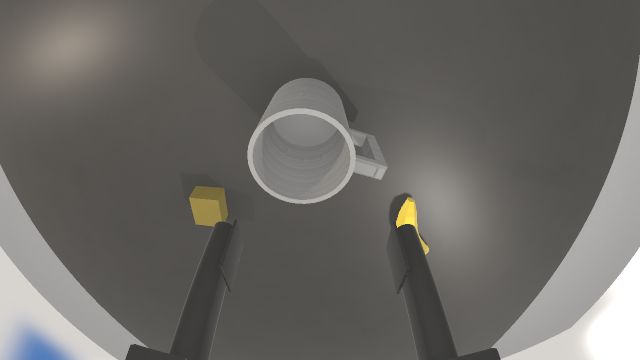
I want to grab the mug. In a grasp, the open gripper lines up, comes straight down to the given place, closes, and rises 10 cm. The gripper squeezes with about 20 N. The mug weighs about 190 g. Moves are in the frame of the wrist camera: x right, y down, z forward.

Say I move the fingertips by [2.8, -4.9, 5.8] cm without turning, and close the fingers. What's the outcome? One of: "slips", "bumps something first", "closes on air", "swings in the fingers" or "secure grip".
secure grip

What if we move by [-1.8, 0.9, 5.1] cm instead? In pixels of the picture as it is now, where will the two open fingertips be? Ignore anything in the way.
[237, 230] and [342, 233]

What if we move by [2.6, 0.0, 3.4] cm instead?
[301, 223] and [416, 222]
